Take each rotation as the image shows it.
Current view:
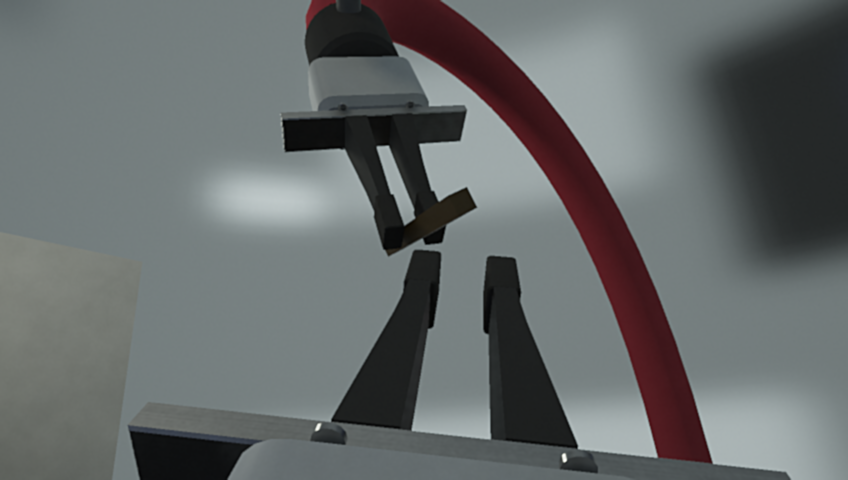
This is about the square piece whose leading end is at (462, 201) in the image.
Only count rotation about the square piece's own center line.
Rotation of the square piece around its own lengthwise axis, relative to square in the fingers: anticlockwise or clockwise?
anticlockwise

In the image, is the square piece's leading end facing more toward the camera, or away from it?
toward
